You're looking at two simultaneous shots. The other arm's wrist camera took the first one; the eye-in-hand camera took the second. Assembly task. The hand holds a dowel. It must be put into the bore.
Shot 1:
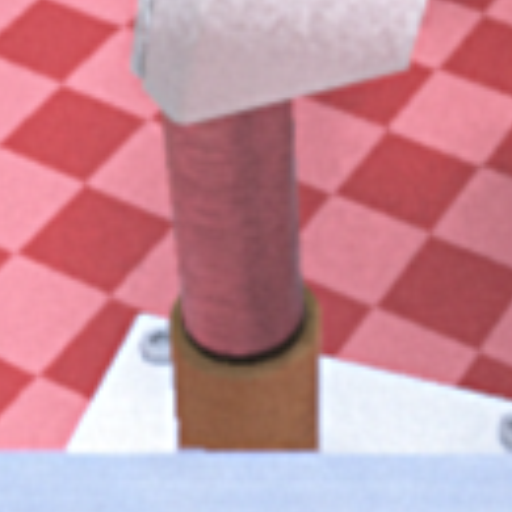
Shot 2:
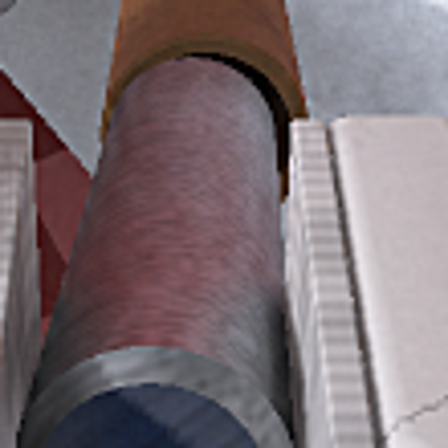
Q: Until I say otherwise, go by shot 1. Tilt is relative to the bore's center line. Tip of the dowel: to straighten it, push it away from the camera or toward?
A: Toward

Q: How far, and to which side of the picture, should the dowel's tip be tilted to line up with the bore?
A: 2° to the left

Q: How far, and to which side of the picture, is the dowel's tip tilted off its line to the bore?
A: 2° to the right

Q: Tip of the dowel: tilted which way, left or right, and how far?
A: 2° to the right

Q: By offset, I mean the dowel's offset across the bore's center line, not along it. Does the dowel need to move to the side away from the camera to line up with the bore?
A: Yes
